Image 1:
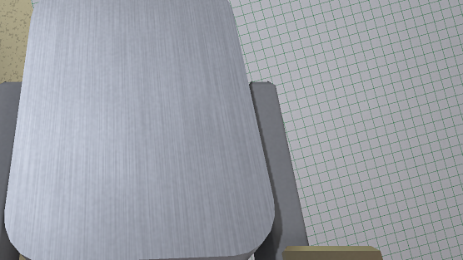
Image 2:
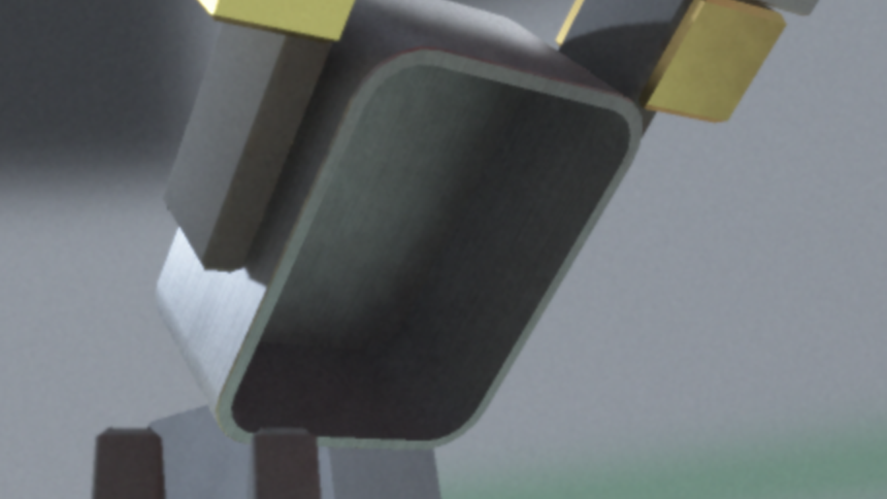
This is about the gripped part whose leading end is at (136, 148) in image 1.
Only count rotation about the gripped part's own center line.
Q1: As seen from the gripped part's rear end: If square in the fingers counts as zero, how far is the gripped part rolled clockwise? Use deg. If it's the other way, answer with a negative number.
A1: -2
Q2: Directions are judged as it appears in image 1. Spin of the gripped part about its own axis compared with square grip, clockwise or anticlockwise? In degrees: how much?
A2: Anticlockwise, 2°
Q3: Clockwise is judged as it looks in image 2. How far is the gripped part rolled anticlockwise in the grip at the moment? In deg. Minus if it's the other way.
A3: -2
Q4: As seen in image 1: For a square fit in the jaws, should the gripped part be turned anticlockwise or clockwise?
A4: Clockwise
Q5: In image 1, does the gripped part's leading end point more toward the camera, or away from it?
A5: Away
